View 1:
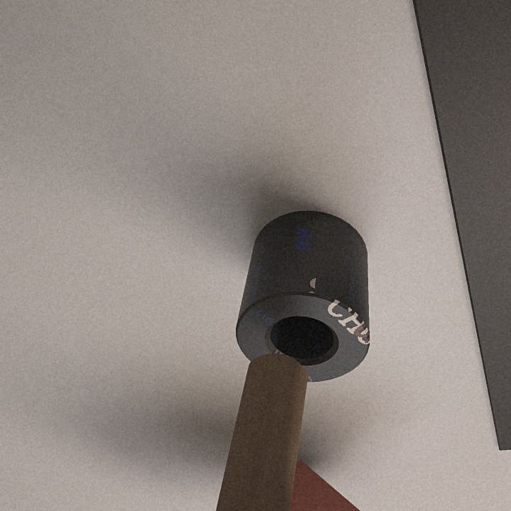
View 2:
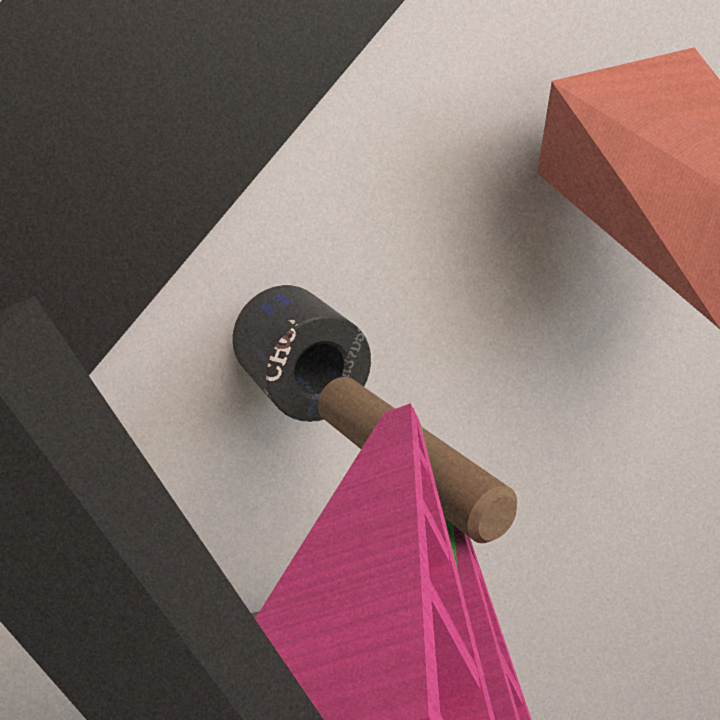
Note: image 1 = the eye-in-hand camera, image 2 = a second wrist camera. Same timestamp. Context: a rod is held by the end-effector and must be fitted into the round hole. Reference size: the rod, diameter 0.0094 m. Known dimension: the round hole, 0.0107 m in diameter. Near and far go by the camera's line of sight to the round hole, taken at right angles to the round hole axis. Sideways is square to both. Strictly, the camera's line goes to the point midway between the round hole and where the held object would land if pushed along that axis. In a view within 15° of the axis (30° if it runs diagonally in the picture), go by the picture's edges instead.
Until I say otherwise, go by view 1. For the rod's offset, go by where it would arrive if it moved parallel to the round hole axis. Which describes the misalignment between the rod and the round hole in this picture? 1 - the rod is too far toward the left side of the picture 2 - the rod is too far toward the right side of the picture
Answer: 1
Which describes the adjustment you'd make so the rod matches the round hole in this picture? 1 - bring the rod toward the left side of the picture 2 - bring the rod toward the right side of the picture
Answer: 2
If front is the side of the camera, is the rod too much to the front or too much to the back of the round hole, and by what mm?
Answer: Too much to the front, 0.8 mm.
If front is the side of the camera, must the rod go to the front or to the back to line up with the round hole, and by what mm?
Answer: To the back, 0.8 mm.
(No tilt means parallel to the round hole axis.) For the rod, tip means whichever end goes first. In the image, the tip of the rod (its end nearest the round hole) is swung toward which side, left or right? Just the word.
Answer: right
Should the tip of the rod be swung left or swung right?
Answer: It should be swung left.
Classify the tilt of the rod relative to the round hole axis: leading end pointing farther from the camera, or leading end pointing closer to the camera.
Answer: closer
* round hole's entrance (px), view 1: (301,341)
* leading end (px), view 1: (278,366)
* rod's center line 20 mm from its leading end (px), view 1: (255,495)
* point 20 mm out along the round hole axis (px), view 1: (290,452)
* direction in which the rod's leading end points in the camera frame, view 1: [0.18, -0.70, 0.69]
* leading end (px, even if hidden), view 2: (336,398)
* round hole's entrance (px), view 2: (321,370)
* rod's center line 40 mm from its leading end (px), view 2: (471,498)
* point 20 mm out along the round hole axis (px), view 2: (366,412)
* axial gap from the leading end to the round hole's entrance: 6.4 mm
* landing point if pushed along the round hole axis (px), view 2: (323,385)
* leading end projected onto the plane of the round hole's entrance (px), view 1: (282,336)
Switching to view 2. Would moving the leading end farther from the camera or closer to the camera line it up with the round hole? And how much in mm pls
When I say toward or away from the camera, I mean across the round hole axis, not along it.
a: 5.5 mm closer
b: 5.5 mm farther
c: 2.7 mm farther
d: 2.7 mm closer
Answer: d
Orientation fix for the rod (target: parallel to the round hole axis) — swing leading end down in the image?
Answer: no
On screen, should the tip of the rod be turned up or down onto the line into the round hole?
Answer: up
